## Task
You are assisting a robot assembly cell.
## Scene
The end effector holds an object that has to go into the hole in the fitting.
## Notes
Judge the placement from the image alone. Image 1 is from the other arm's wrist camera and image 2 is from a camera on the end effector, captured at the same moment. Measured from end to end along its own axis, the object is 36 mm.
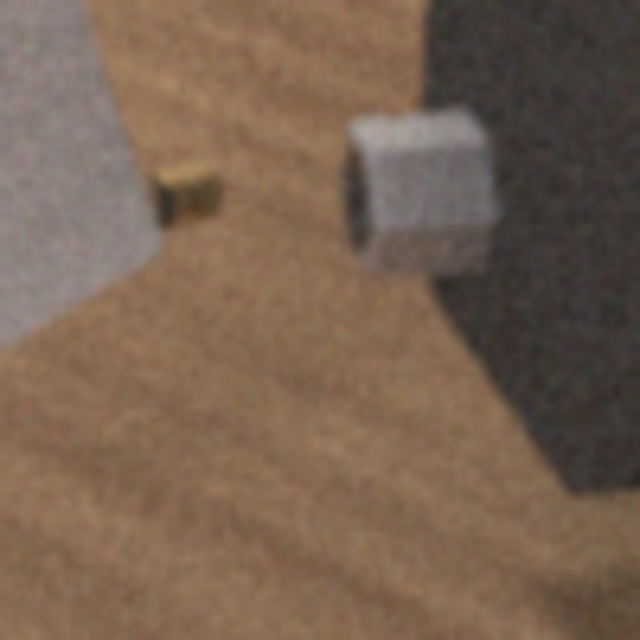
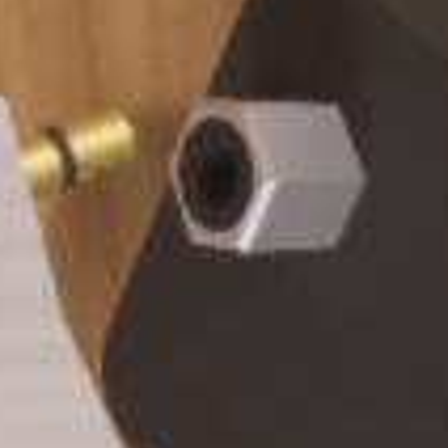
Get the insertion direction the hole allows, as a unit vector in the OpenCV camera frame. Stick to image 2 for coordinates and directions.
[0.83, 0.08, 0.55]
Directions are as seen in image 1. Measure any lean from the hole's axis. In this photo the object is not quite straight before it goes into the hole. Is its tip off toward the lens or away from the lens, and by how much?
Away from the lens, 20°
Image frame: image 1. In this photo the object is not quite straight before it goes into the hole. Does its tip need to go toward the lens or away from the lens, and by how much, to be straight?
Toward the lens, 20°
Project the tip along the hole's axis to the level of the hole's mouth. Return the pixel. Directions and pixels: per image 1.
(343, 180)
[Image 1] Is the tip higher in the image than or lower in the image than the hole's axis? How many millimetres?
1 mm higher
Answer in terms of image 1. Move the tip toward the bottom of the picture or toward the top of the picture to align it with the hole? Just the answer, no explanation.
Down
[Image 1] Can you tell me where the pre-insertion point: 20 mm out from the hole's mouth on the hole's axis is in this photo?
(43, 225)
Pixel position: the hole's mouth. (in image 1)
(356, 200)
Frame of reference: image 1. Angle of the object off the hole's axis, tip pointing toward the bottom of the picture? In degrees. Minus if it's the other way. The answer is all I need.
-8
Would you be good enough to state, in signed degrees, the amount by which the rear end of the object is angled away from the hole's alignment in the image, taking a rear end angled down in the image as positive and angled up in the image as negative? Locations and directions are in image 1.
+8°
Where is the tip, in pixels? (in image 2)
(124, 132)
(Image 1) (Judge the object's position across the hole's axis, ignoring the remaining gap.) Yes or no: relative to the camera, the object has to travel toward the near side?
Yes
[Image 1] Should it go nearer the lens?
Yes
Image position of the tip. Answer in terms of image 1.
(214, 190)
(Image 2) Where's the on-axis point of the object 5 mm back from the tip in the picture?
(50, 159)
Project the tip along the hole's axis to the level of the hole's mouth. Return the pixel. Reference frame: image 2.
(234, 132)
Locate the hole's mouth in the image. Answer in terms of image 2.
(215, 174)
